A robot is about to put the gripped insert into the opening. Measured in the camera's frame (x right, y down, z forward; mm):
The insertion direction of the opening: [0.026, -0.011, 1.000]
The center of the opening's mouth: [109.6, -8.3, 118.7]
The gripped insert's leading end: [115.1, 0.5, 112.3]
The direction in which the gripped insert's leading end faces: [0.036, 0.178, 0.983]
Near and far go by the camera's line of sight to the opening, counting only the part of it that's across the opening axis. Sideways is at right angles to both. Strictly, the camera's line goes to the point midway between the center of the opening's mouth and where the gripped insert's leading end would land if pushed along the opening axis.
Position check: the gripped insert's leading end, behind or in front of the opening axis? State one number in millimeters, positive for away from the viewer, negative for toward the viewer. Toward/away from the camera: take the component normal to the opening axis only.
5.4
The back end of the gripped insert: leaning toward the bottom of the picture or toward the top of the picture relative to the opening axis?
Up
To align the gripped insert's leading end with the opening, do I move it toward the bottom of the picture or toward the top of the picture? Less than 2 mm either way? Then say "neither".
Up
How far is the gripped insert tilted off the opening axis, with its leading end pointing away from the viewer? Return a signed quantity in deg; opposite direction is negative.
0
